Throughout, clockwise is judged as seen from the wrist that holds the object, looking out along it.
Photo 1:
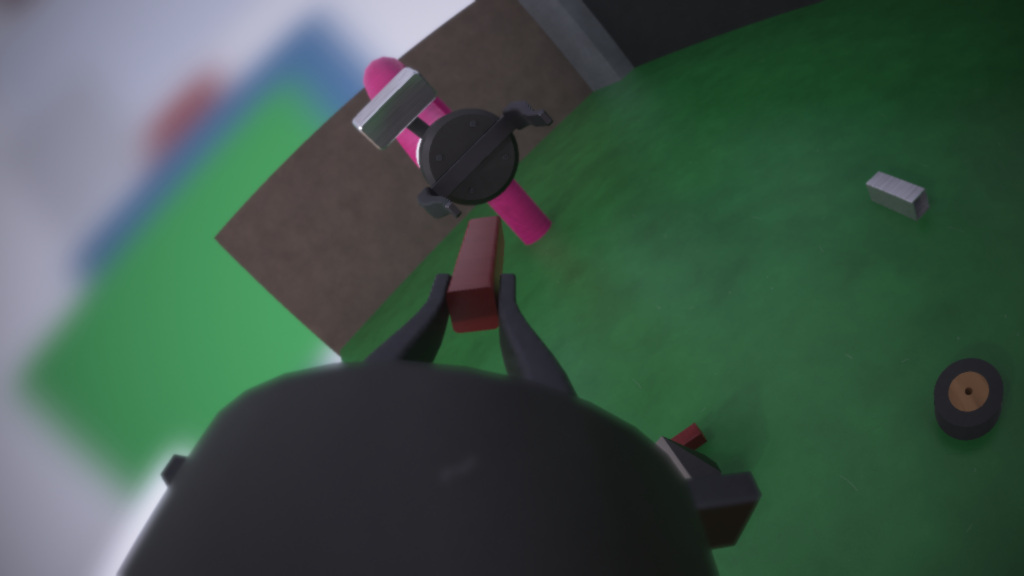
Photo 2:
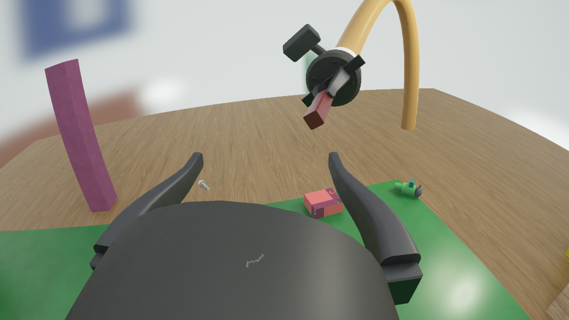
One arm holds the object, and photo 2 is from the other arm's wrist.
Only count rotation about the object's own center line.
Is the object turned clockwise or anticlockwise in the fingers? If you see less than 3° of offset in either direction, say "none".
Anticlockwise
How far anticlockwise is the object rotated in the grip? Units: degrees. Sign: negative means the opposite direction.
8
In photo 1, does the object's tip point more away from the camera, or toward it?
Away
